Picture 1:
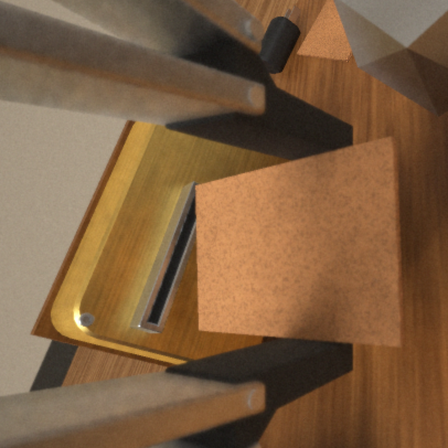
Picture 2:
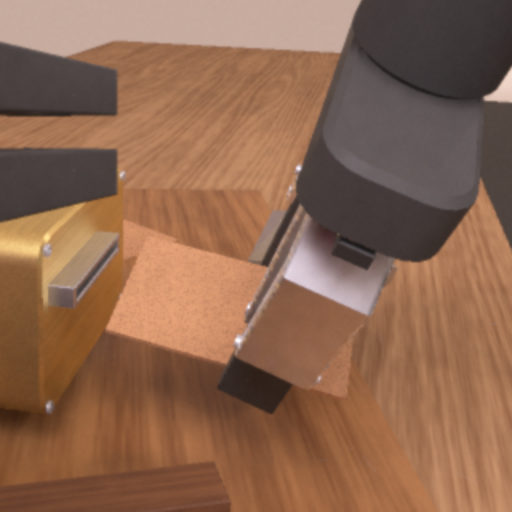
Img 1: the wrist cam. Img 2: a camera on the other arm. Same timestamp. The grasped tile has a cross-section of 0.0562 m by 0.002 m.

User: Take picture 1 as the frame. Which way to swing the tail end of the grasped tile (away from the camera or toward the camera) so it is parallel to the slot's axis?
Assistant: Toward

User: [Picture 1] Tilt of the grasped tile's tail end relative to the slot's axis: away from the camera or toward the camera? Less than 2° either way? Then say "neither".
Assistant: Away

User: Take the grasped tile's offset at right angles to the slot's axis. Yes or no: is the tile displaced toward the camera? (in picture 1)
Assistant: No

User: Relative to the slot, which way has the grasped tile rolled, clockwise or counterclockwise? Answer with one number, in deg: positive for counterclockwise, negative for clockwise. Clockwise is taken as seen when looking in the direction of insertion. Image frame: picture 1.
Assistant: +22

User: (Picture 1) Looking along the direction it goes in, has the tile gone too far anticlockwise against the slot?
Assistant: Yes

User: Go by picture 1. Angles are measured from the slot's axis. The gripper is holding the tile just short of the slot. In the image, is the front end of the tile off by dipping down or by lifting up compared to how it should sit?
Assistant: up

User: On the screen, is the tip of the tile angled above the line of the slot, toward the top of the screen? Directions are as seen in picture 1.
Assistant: Yes

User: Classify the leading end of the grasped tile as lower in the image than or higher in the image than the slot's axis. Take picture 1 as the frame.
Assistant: Lower
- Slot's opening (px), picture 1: (178, 253)
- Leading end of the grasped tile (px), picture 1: (199, 257)
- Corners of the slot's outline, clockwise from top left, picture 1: (197, 188), (206, 192), (158, 324), (148, 321)
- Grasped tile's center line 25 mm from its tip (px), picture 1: (237, 254)
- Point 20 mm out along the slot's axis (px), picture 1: (198, 247)
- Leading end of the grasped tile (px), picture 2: (127, 280)
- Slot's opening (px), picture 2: (99, 268)
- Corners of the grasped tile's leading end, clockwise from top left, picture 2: (147, 236), (146, 239), (105, 331), (105, 328)
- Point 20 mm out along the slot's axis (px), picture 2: (143, 273)
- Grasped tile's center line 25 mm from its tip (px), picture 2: (183, 296)
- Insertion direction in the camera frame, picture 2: [-0.98, -0.07, 0.21]
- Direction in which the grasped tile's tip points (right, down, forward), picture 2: [-0.96, -0.23, 0.18]
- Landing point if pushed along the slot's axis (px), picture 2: (97, 277)
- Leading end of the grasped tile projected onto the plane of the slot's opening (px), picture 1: (185, 261)

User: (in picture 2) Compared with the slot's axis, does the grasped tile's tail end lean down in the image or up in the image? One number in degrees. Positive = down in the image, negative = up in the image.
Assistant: +8

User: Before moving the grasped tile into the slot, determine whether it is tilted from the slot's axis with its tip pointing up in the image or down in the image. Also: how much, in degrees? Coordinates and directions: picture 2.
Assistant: Up, 8°
